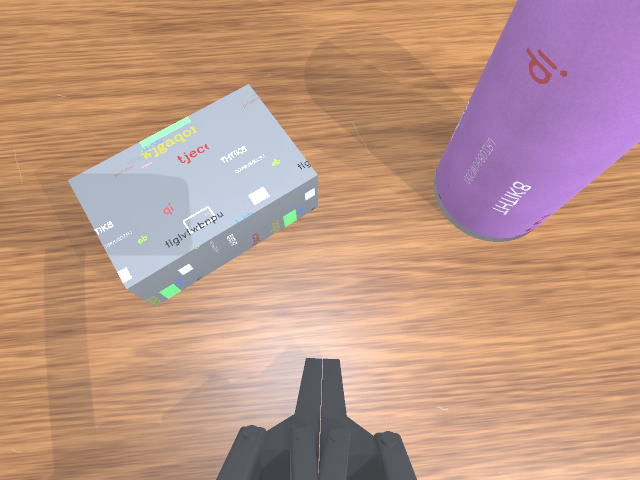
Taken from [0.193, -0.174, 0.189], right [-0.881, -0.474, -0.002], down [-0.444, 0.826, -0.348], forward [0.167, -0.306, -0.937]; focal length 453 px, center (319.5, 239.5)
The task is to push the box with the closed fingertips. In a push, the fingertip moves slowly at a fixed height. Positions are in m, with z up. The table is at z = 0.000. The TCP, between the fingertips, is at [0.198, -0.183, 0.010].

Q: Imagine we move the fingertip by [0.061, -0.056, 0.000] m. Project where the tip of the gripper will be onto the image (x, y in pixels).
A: [260, 194]

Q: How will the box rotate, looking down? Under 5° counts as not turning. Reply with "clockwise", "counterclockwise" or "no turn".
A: counterclockwise
